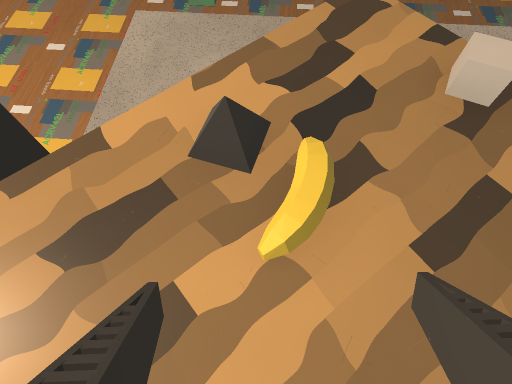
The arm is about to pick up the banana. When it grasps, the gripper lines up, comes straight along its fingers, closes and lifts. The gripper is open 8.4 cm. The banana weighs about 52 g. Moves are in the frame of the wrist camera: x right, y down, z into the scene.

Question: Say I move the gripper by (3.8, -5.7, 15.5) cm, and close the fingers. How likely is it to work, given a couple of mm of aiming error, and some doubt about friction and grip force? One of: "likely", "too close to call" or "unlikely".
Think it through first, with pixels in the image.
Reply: Open fingertips: (263, 164) and (367, 161)
Their height above the table: 1.2 cm
Way in: clear.
The fingers overlap it by 3.2 cm from their tips.
Width at the pads: 3.5 cm
Once gripped, the pads press on it head-on.
Weight: about 52 g
Center of mass: (304, 193)
The pads can hold that.
Answer: likely

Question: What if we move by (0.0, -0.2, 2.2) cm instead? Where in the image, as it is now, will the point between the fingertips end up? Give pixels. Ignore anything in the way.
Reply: (282, 272)

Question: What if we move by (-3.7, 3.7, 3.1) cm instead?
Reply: (194, 359)

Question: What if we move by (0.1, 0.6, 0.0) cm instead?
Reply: (290, 312)

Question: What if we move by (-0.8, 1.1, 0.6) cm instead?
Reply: (262, 321)
